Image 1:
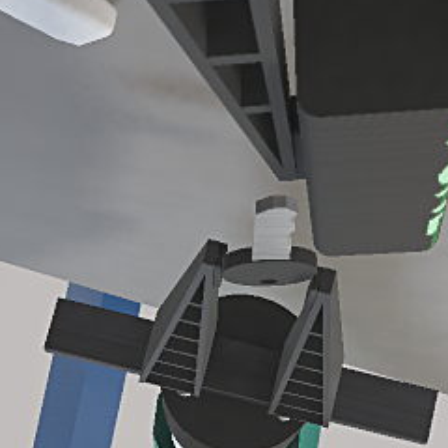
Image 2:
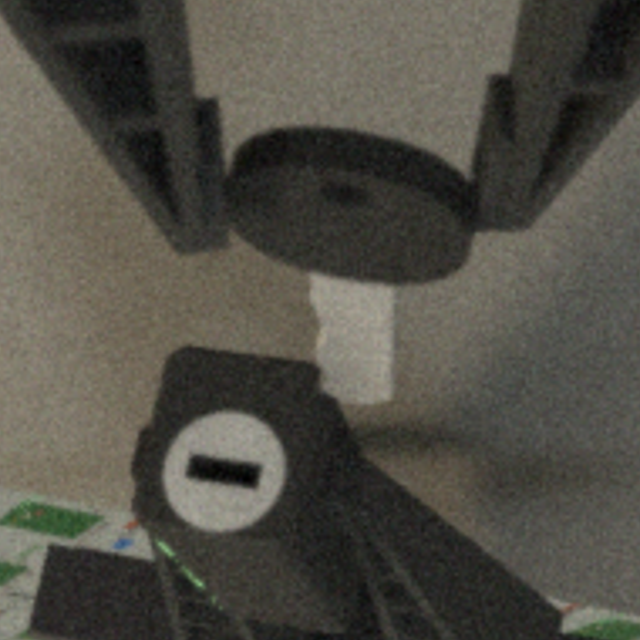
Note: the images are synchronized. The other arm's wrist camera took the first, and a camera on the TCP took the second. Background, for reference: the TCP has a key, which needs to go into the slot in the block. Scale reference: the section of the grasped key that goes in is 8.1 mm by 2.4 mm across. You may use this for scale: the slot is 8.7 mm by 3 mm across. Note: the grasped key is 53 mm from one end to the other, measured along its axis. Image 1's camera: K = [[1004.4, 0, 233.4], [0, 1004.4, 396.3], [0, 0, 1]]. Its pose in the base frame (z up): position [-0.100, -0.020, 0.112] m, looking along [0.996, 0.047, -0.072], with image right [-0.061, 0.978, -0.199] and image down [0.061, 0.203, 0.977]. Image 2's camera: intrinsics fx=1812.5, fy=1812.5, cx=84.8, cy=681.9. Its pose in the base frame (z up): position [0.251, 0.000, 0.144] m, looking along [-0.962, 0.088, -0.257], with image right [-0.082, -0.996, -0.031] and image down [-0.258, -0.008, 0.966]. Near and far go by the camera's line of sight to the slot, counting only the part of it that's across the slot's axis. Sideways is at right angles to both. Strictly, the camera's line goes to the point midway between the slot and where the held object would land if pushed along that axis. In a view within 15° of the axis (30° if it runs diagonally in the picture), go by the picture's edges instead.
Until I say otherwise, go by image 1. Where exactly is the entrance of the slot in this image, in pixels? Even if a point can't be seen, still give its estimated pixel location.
(371, 209)
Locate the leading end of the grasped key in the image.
(279, 201)
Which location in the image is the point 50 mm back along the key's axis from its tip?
(268, 275)
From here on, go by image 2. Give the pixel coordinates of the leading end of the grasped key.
(354, 392)
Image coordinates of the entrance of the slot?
(223, 471)
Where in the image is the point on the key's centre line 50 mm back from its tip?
(348, 169)
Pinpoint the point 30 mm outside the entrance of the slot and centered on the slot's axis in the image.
(161, 385)
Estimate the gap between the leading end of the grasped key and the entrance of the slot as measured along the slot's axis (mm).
13.0 mm
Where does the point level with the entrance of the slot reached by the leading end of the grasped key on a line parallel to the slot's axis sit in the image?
(370, 429)
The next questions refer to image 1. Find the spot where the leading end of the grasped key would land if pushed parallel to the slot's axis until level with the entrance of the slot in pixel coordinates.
(273, 172)
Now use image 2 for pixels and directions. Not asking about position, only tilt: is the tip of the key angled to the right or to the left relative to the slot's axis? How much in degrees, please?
left, 7.0°
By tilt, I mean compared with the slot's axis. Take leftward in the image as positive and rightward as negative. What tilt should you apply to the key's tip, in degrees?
-7.0°
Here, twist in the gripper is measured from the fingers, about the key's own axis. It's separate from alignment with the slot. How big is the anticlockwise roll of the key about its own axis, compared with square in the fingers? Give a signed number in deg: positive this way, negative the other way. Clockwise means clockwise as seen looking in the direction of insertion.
-15.3
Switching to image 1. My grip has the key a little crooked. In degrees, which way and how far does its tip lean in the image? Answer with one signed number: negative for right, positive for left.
-6.8°
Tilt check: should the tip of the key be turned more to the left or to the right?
left
